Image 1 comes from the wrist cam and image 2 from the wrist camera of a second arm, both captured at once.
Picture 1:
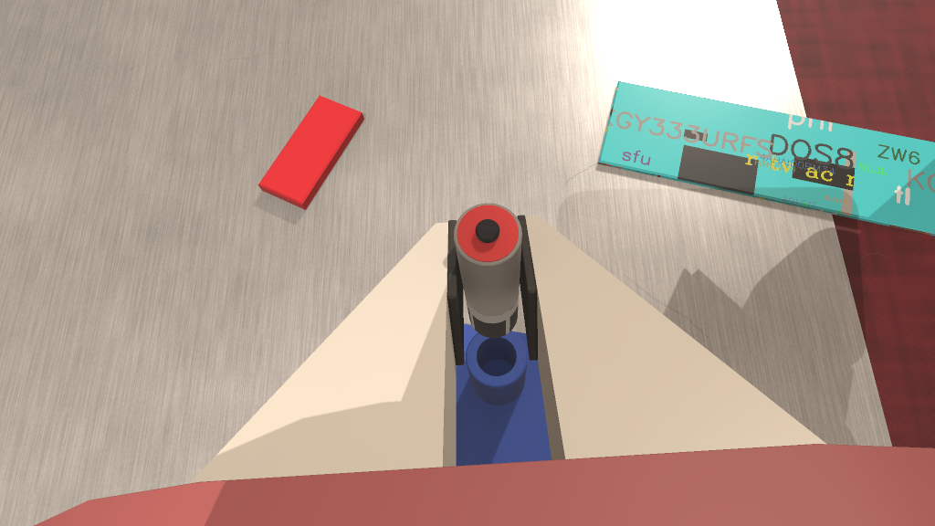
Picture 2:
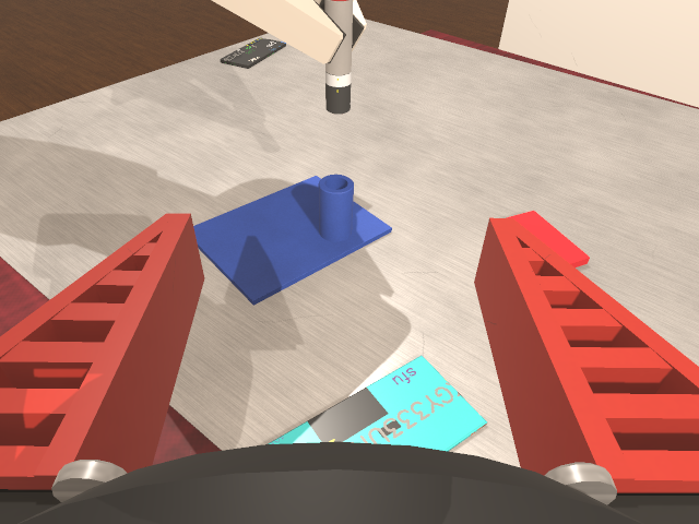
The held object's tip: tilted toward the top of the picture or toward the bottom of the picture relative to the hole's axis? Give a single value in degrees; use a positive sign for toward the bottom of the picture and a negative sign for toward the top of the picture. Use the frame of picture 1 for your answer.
-1
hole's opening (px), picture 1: (496, 356)
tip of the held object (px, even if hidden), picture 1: (493, 315)
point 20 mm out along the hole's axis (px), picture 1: (495, 336)
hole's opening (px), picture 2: (336, 183)
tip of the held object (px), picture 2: (338, 109)
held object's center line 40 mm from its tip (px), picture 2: (338, 8)
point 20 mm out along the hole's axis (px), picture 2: (337, 145)
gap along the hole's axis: 37.4 mm
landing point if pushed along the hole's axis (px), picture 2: (336, 183)
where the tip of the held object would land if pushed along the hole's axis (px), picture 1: (496, 355)
